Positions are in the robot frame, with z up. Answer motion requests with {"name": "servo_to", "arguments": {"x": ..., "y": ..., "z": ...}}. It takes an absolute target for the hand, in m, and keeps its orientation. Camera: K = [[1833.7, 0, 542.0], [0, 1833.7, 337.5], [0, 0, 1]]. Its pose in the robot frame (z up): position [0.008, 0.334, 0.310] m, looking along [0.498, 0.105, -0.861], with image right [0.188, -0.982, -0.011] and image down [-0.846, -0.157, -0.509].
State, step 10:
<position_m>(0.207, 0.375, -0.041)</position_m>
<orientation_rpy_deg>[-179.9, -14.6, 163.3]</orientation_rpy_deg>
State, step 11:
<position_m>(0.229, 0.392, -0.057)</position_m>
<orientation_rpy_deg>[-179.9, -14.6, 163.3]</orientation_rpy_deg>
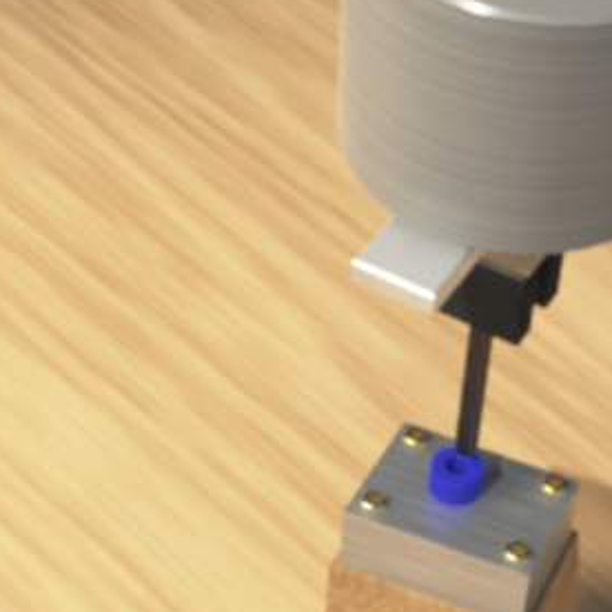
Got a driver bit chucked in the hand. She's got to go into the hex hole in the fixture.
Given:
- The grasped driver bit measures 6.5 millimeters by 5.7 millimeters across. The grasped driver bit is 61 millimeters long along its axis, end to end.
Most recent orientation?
[-179.9, -14.6, 163.3]
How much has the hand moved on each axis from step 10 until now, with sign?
(0.022, 0.017, -0.016)
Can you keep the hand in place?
{"name": "servo_to", "arguments": {"x": 0.229, "y": 0.392, "z": -0.057}}
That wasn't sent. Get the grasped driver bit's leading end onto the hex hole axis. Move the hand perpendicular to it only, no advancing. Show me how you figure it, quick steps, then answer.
Now at (0.229, 0.392, -0.057)
Move by (-0.003, 0.001, 0.001)
x: 0.229 - 0.003 = 0.226
y: 0.392 + 0.001 = 0.393
z: -0.057 + 0.001 = -0.056
=> {"name": "servo_to", "arguments": {"x": 0.226, "y": 0.393, "z": -0.056}}
